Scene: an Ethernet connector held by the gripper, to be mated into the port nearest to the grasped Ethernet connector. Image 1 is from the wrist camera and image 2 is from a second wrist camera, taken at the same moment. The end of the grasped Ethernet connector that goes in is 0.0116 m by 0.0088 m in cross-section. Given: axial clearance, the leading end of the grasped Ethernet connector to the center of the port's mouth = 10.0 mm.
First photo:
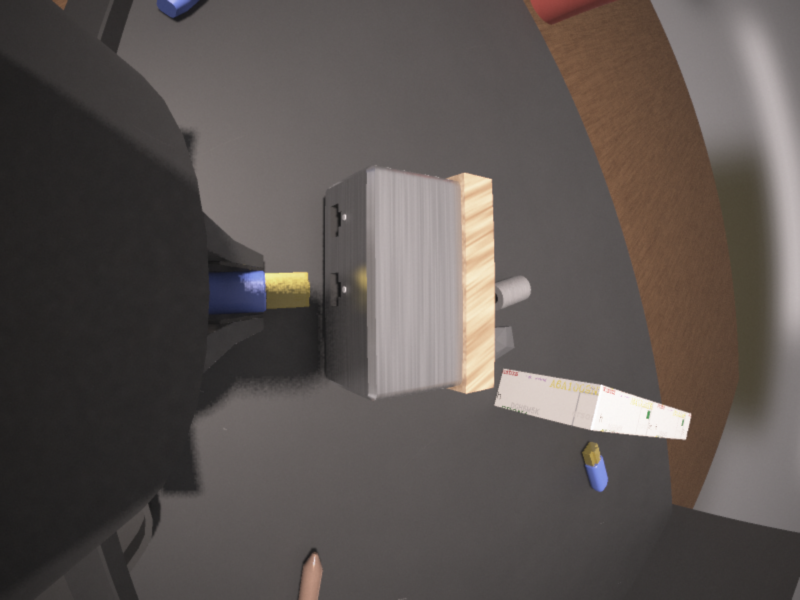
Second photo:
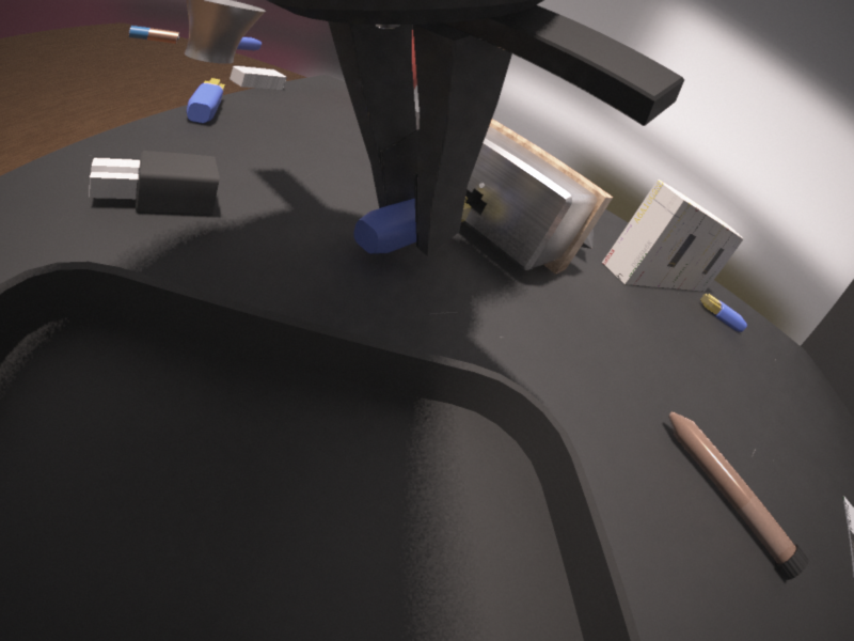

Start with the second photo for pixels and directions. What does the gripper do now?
Tilt the Ethernet connector's tail end 9° toward the top of the picture and 4° toward the viewer, pivoting on its tip. Shift the Ethernet connector 1 mm toward the top of the picture and 1 mm toward the viewer. Then guide it straight in.
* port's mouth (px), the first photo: (334, 289)
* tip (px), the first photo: (306, 289)
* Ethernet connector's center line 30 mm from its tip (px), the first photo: (220, 293)
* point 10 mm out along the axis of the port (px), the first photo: (308, 289)
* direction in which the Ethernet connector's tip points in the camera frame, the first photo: [0.91, -0.04, 0.42]
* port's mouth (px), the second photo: (472, 202)
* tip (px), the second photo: (458, 205)
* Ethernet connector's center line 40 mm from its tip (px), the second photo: (387, 229)
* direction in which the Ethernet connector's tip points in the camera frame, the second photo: [0.63, -0.37, 0.68]
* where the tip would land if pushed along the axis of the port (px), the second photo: (471, 205)
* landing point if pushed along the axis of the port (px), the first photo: (332, 289)
